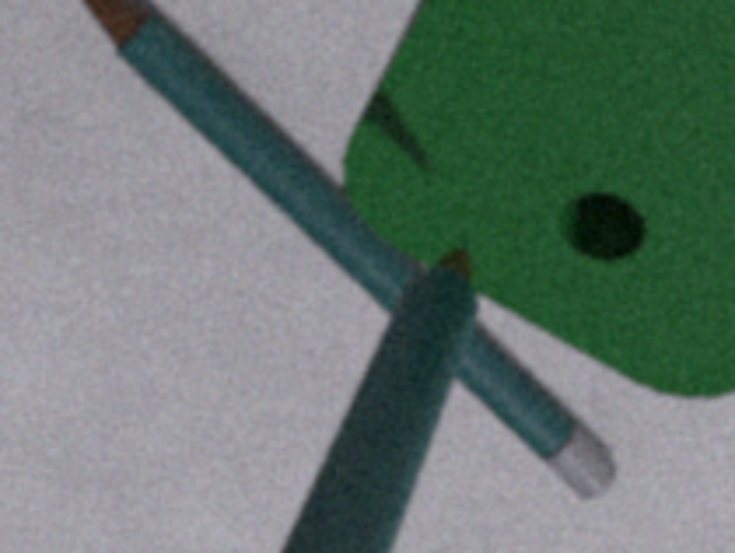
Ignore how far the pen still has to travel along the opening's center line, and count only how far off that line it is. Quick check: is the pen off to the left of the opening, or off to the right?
It's off to the left.
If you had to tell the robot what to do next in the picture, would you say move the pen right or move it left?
I'd say move it right.
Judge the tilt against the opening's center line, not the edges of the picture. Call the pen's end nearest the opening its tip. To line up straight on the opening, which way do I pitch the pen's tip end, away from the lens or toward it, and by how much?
Toward the lens, 19°
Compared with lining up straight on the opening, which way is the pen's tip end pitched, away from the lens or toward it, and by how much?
Away from the lens, 19°
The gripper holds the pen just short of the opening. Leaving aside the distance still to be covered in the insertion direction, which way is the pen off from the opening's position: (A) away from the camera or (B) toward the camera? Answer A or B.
A
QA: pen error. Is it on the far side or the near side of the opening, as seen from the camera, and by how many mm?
Far side, 3.0 mm
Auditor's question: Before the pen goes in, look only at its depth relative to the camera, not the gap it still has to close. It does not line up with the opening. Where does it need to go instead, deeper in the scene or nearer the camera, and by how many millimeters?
Nearer the camera, 3.0 mm
